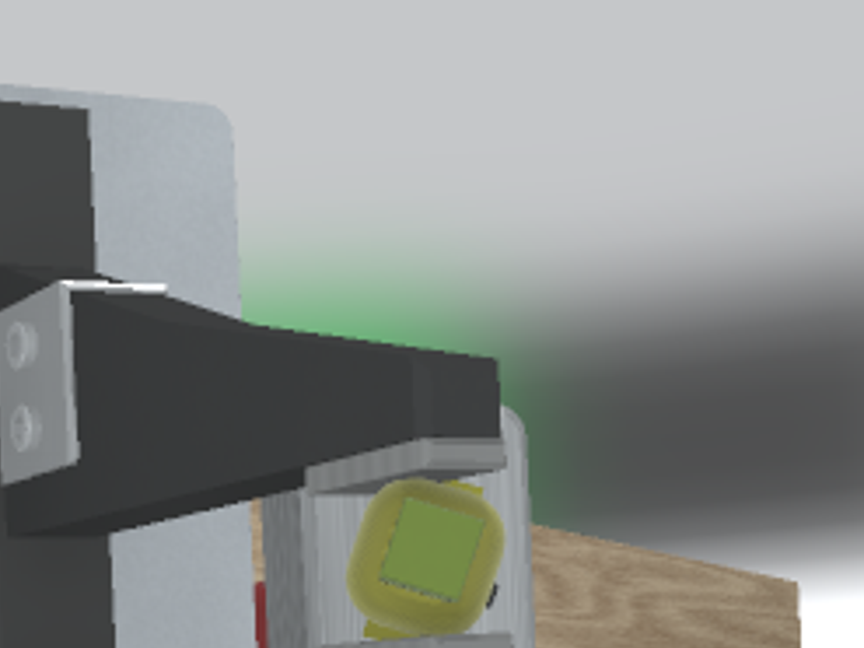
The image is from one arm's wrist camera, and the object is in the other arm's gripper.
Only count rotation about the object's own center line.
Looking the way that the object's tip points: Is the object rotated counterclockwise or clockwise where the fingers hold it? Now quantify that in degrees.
counterclockwise, 21°

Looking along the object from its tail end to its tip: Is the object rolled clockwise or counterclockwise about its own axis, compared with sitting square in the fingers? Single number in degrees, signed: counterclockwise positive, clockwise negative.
21

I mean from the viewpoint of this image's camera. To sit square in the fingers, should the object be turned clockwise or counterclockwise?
counterclockwise

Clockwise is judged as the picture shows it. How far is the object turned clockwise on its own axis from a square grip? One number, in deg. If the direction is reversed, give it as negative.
21
